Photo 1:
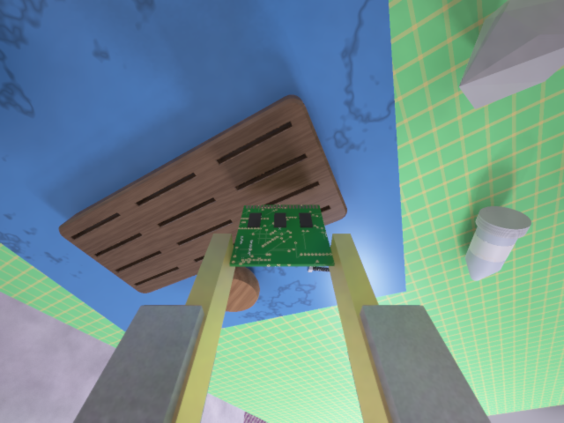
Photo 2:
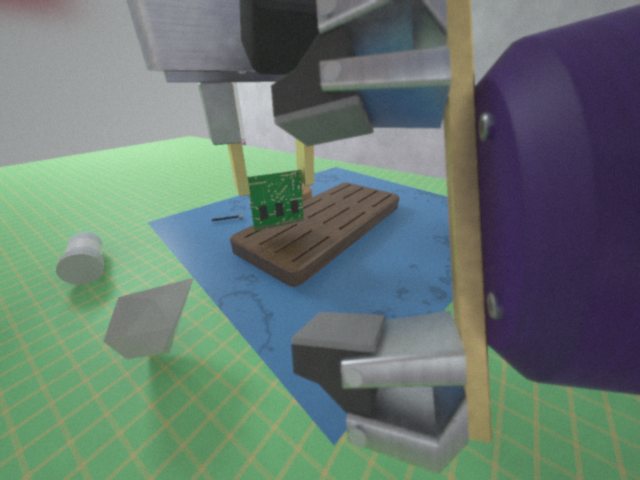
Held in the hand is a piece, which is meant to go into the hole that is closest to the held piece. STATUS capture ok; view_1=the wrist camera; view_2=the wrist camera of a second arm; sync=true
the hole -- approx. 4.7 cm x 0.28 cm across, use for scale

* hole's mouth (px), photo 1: x=284, y=198
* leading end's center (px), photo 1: x=281, y=206
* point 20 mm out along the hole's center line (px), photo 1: x=284, y=216
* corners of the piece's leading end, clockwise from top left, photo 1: x=244, y=204, x=318, y=204, x=318, y=207, x=245, y=207
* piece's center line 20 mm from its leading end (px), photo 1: x=281, y=226
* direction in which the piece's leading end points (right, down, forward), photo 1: [0.00, -0.56, 0.83]
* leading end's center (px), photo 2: x=279, y=225
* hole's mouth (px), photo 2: x=279, y=233
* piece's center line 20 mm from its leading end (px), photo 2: x=277, y=205
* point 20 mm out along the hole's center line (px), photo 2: x=277, y=213
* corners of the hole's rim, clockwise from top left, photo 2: x=258, y=243, x=295, y=223, x=297, y=224, x=260, y=245
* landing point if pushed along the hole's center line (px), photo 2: x=280, y=232
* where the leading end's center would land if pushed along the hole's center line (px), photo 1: x=281, y=200
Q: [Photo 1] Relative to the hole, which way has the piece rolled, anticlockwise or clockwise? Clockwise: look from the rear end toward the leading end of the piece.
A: clockwise
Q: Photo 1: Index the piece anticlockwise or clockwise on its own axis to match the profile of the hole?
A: anticlockwise
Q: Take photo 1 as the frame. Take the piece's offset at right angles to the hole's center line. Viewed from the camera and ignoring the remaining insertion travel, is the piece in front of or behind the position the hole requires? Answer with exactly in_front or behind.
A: behind
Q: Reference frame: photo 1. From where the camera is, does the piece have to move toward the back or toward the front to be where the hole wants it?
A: front
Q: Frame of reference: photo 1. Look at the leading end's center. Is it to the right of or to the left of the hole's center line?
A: left
